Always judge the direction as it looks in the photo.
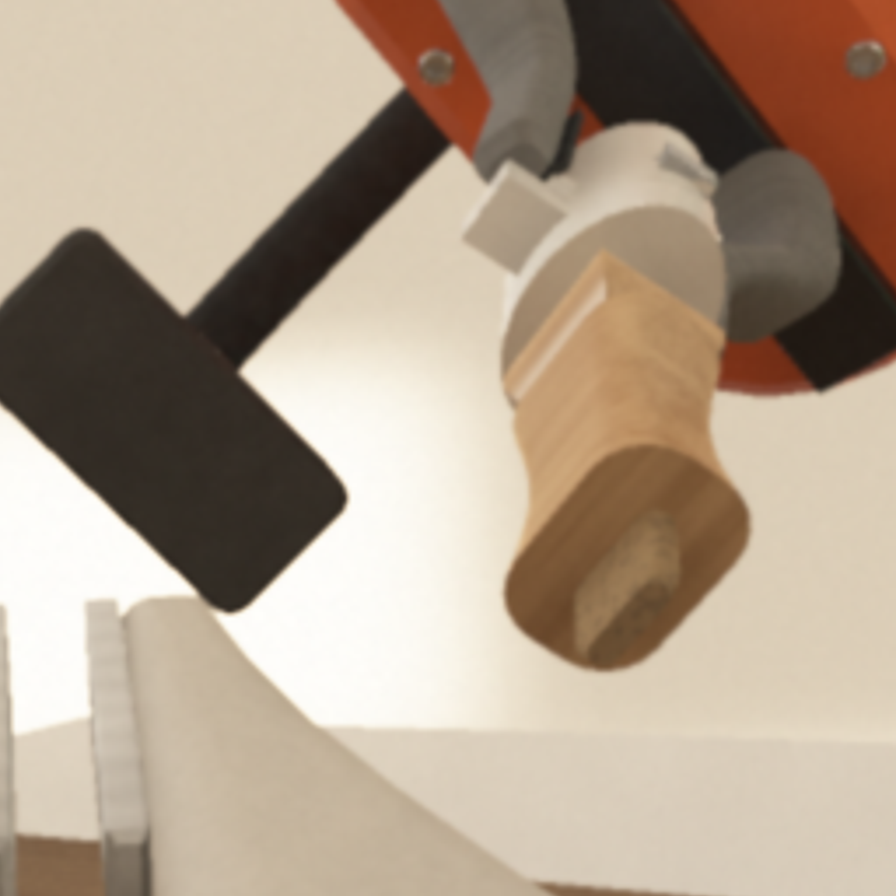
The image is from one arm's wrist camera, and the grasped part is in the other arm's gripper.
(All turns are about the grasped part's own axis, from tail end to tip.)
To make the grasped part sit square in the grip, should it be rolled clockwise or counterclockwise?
clockwise
